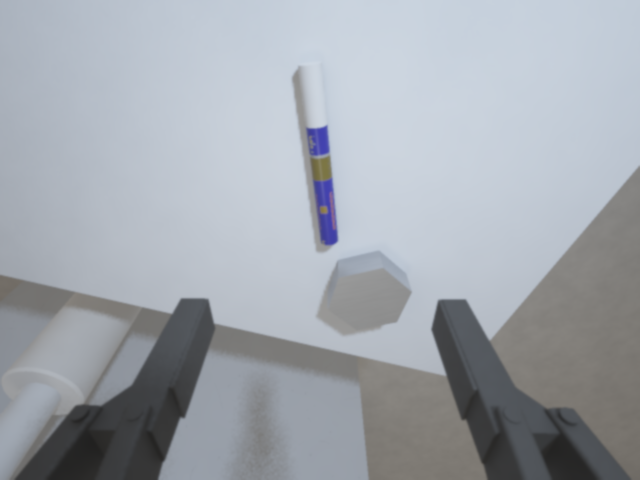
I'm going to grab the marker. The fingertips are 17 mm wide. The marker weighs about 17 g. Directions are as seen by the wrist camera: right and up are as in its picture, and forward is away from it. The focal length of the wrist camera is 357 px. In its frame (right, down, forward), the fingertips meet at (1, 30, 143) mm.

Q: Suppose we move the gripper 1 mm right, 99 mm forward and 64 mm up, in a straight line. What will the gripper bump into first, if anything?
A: Nothing

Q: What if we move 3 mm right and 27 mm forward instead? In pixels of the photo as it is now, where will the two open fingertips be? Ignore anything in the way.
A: (235, 301) and (421, 302)
